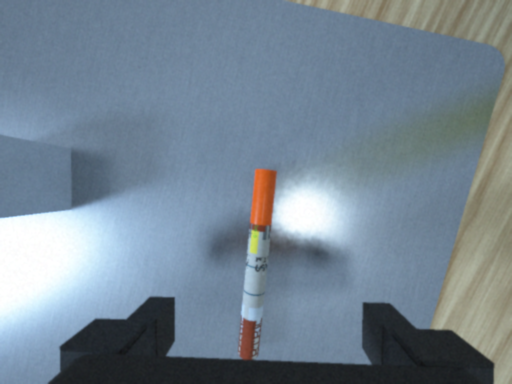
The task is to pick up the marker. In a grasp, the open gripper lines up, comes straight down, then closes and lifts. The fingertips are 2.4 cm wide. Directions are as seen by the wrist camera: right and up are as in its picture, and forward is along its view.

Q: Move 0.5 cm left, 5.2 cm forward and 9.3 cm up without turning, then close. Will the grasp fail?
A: No

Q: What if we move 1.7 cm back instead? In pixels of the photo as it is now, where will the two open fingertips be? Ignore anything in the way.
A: (162, 339) and (379, 347)

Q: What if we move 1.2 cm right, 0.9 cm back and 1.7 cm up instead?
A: (193, 294) and (395, 299)
